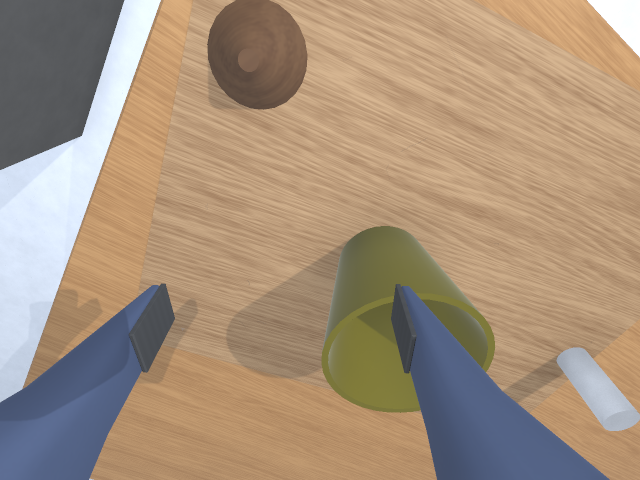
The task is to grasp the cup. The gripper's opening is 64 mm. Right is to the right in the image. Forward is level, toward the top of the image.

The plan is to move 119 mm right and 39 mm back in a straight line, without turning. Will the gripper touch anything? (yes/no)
no
